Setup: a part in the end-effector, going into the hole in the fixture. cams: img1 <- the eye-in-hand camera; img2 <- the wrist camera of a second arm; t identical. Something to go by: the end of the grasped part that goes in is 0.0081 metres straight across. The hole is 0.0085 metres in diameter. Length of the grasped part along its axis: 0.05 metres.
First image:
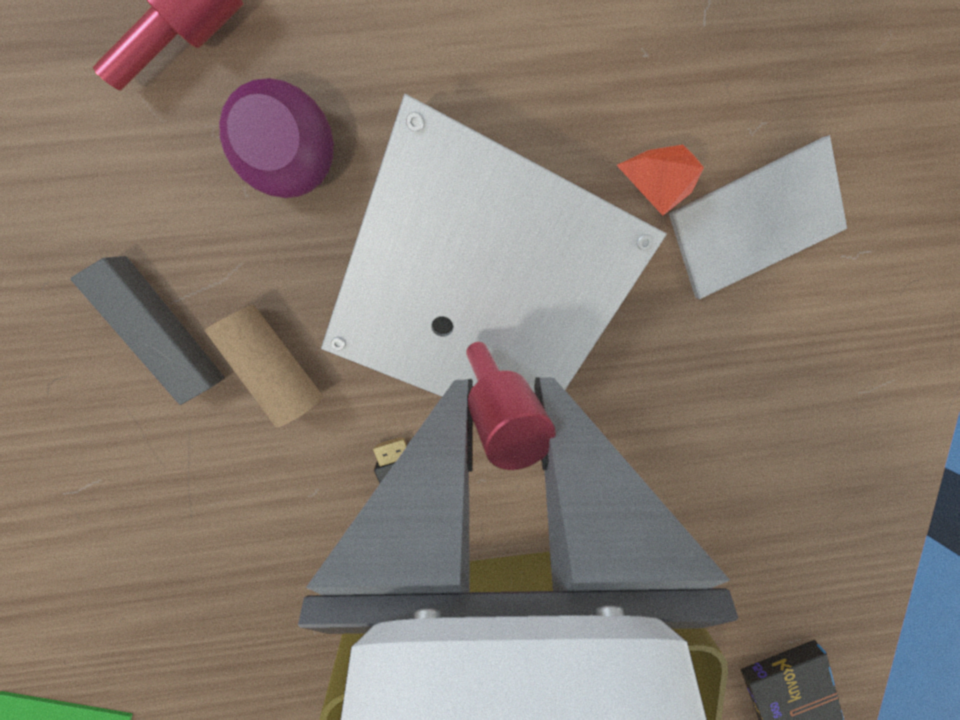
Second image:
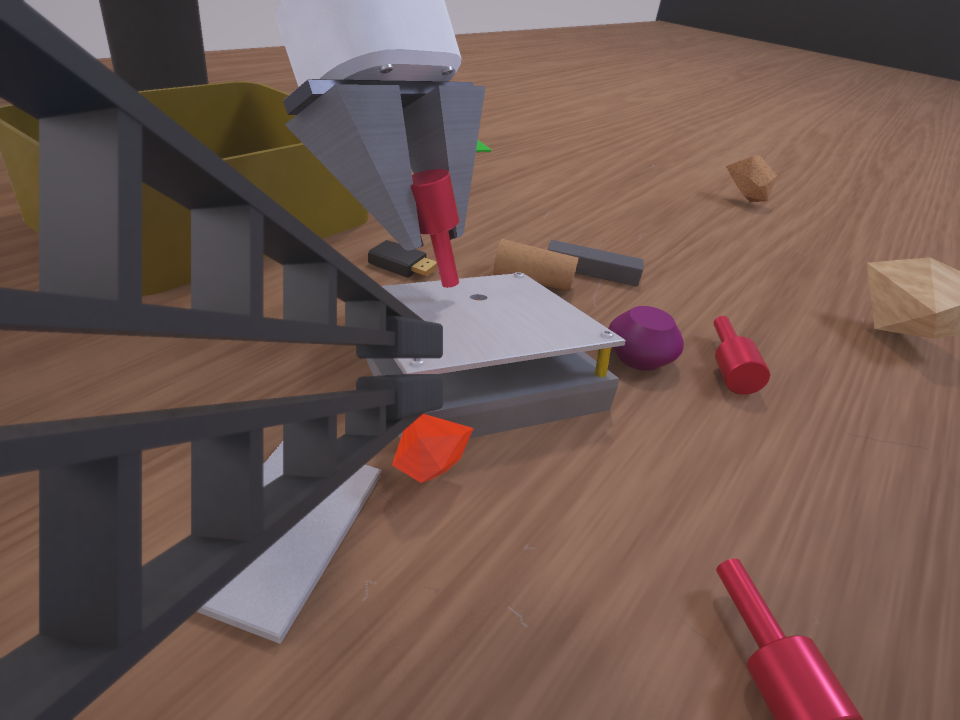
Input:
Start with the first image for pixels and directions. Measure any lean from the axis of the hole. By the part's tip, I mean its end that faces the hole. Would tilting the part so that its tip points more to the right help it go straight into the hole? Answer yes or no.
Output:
yes
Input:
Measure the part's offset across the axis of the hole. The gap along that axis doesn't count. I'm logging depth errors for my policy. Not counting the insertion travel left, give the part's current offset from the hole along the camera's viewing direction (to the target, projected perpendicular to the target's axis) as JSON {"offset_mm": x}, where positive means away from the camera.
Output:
{"offset_mm": 4.3}
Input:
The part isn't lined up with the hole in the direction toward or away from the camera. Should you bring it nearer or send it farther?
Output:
Nearer
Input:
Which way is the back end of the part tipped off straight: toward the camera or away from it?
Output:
The back end is tipped away from the camera.
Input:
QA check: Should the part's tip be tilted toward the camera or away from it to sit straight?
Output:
The tip should be tilted 2° away from the camera.
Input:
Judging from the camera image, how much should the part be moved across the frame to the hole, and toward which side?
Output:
13.6 mm toward the left
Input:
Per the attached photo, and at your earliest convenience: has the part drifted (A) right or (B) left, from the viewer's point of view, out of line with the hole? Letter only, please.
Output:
A
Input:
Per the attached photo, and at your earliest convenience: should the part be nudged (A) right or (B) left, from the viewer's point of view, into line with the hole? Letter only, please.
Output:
B
